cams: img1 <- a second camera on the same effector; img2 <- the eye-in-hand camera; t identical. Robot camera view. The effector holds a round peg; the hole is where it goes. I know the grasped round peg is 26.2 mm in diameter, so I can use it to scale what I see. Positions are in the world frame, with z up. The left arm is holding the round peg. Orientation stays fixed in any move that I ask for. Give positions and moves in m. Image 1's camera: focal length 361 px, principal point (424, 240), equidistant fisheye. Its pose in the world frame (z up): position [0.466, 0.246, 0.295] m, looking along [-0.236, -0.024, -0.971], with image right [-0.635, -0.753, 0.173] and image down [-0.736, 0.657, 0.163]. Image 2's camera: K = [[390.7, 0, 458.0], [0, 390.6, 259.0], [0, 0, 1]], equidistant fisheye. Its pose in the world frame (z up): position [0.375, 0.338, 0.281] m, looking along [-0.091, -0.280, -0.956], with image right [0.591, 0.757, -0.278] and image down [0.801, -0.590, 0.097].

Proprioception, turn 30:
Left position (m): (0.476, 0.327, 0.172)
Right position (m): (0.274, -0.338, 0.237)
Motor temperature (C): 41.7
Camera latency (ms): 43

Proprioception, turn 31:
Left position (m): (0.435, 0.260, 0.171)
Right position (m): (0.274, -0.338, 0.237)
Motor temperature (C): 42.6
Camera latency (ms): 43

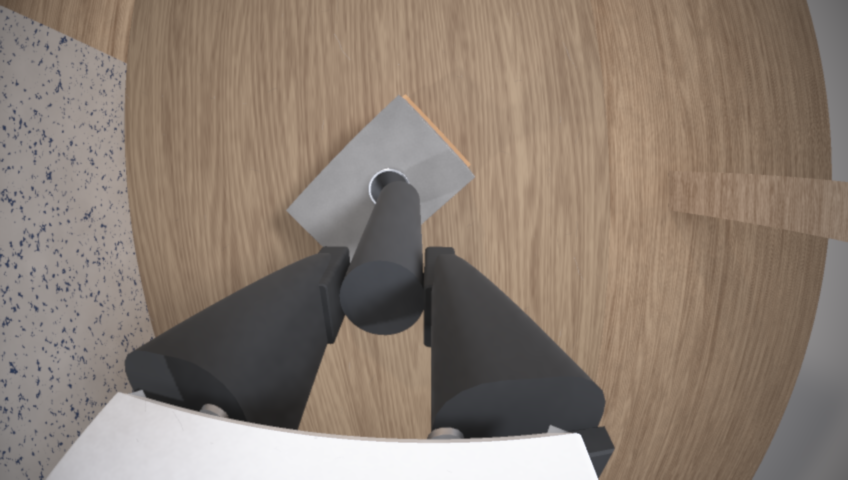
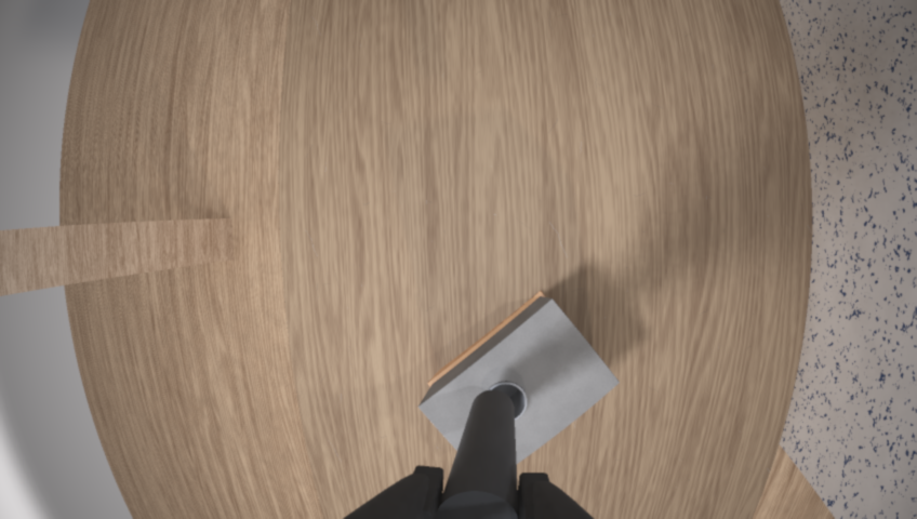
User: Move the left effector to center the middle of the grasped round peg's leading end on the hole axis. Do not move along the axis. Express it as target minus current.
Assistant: (0.007, 0.005, -0.001)
